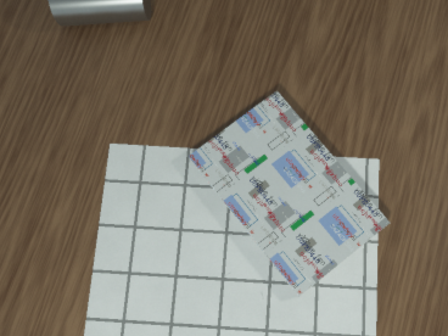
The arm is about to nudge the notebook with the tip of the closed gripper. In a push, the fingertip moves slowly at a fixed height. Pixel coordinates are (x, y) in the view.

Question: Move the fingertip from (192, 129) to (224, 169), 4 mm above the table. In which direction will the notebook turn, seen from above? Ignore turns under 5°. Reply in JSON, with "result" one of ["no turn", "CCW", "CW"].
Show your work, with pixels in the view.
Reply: In the view, it goes mostly down.
The center of mass is at (287, 190).
The push's line passes left of the center of mass.
Pushing down, left of the center of mass, turns it counterclockwise.
Answer: {"result": "CCW"}
